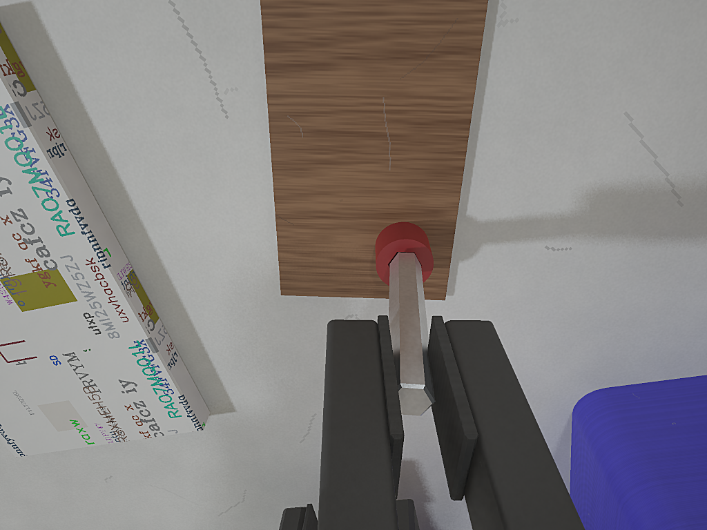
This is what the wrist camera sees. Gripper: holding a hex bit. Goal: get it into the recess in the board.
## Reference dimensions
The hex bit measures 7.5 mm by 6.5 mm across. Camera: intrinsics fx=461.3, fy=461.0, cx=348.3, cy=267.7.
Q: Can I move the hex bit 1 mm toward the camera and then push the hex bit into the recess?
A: Not yet. That move goes the wrong way. Swing the hex bit's back end 2.8 degrees right and 2.1 degrees away from the camera, pivoting on its tip. Move the hex bit 1 mm away from the camera. Then guide it straight in.
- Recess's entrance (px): (404, 265)
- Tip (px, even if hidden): (405, 263)
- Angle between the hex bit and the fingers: 6.3 degrees
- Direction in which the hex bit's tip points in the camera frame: [0.09, -0.47, 0.88]
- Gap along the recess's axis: 2 mm
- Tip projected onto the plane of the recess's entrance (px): (404, 260)
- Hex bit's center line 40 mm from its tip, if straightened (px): (422, 381)
